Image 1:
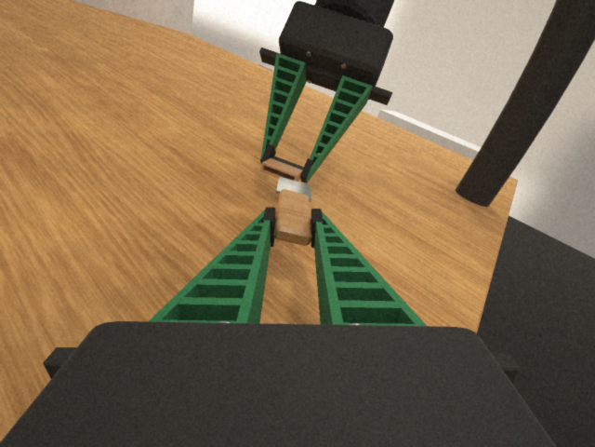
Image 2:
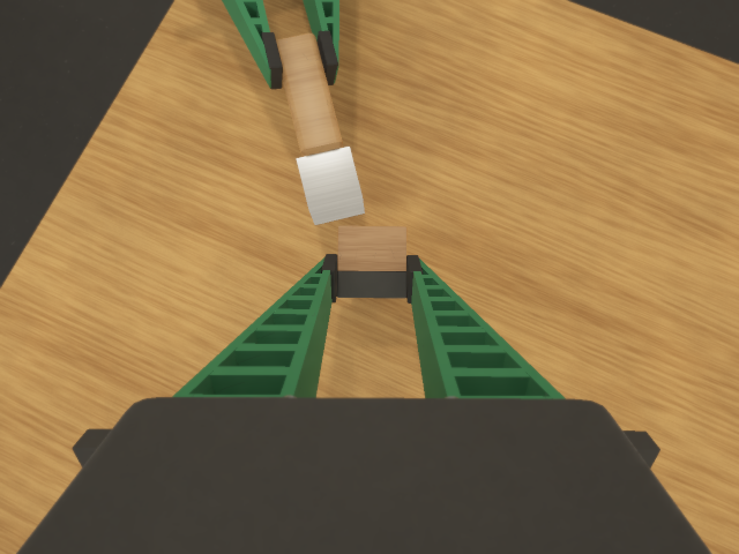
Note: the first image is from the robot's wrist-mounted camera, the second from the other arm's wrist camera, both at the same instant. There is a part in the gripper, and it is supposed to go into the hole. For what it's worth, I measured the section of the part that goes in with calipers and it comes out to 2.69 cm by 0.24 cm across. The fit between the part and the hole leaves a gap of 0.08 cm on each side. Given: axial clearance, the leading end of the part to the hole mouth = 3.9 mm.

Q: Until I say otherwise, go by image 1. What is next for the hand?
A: Tilt the part's back end 14° left and 5° up in the image, pivoting on its leading end. Move the part 15.1 mm left and 5.2 mm up in the image. Then slide it straight in.

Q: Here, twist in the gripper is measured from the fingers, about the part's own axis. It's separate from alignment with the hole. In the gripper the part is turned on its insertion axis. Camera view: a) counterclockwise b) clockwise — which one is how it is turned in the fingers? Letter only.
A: b

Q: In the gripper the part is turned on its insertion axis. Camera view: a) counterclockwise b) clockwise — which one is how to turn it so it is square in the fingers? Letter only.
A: a
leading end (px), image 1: (294,181)
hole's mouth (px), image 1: (278,173)
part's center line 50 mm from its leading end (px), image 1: (293,204)
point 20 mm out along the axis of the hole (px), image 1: (270,178)
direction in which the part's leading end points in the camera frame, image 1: [-0.02, -0.45, 0.89]
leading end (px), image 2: (340,219)
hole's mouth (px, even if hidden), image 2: (372,227)
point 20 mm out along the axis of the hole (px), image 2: (372,187)
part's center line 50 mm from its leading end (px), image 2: (315,123)
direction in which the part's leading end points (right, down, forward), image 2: [0.25, 0.97, -0.07]
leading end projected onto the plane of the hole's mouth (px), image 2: (339,227)
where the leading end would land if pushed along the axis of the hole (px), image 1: (295,180)

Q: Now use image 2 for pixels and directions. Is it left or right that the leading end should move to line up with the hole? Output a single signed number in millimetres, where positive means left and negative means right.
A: -15.9

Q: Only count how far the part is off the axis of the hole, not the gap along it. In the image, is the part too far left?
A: Yes
